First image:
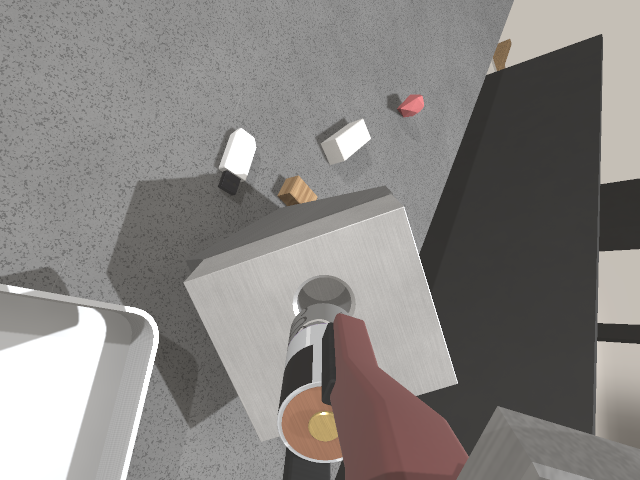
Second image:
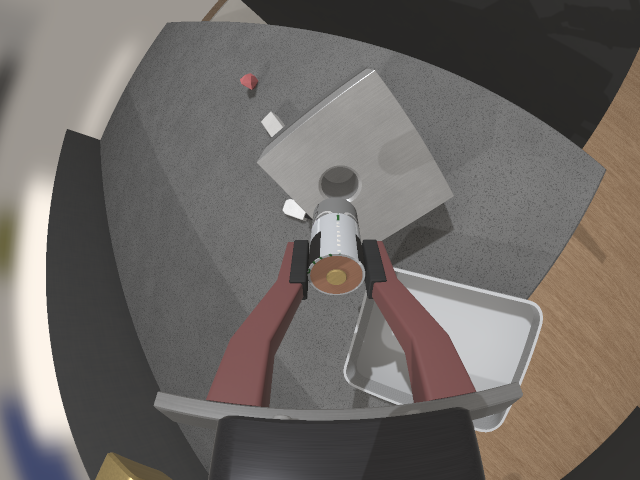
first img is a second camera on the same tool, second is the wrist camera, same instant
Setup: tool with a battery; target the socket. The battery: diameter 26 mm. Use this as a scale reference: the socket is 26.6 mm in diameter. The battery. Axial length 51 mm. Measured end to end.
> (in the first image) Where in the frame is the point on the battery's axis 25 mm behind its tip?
(324, 370)
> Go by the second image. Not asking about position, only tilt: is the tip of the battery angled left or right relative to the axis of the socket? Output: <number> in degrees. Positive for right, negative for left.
1
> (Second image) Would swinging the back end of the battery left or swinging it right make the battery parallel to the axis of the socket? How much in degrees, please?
1° right
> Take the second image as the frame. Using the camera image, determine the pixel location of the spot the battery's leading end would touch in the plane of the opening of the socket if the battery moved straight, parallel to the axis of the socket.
(333, 188)
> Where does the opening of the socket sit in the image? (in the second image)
(340, 185)
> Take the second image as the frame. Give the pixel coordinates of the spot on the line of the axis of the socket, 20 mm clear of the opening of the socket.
(341, 199)
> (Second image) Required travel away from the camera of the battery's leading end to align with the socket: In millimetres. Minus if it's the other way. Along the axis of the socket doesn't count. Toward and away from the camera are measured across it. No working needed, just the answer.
-1.8
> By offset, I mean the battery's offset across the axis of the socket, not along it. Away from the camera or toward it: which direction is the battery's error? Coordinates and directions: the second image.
Away from the camera.
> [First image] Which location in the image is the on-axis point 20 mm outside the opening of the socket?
(324, 324)
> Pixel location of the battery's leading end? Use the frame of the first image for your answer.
(323, 333)
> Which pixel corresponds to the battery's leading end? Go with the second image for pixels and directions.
(335, 216)
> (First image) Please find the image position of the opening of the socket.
(324, 304)
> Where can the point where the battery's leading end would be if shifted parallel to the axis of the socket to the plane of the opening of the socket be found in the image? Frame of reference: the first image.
(323, 294)
